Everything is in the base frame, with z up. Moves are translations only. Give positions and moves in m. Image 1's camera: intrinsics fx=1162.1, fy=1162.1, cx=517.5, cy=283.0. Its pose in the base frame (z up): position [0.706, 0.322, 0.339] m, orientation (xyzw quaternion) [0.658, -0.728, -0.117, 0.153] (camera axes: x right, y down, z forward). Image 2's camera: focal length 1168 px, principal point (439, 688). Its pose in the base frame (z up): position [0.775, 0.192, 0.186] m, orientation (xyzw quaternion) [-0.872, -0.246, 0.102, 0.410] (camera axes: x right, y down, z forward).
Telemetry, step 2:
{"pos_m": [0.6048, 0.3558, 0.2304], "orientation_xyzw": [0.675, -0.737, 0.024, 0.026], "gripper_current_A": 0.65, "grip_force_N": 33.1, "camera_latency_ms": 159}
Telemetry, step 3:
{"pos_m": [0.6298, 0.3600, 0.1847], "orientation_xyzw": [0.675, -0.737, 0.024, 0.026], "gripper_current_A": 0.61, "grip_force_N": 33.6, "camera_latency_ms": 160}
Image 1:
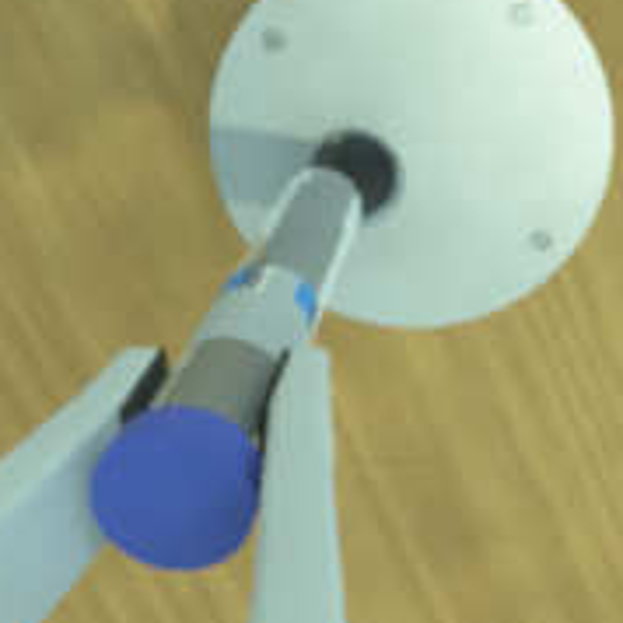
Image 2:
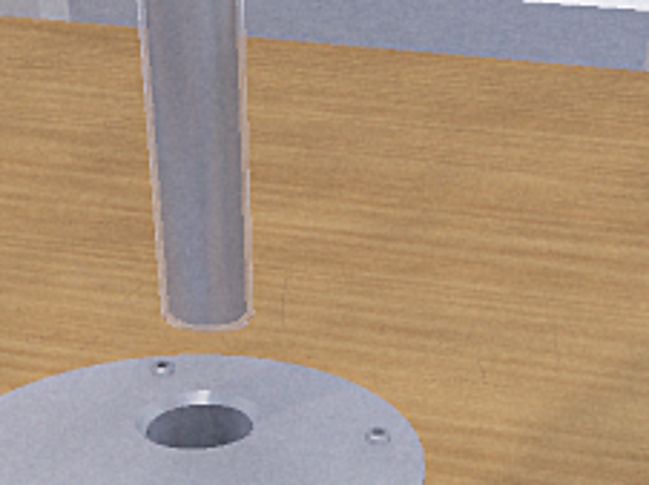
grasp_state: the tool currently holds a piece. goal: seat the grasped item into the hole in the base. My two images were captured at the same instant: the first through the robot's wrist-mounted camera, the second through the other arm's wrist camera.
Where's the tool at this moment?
[0.6298, 0.3600, 0.1847]

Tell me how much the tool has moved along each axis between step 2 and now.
[0.0250, 0.0042, -0.0457]

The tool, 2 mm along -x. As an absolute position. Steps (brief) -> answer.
Now at [0.6298, 0.3600, 0.1847]
Move by [-0.0020, 0.0000, 0.0000]
x: 0.6298 - 0.0020 = 0.6278
y: 0.3600 + 0.0000 = 0.3600
z: 0.1847 + 0.0000 = 0.1847
Final answer: [0.6278, 0.3600, 0.1847]

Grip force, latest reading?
33.6 N

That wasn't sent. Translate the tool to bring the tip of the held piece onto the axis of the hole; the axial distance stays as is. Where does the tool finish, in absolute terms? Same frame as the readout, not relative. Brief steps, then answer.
Now at [0.6298, 0.3600, 0.1847]
Move by [-0.0006, -0.0050, 0.0000]
x: 0.6298 - 0.0006 = 0.6292
y: 0.3600 - 0.0050 = 0.3550
z: 0.1847 + 0.0000 = 0.1847
Final answer: [0.6292, 0.3550, 0.1847]
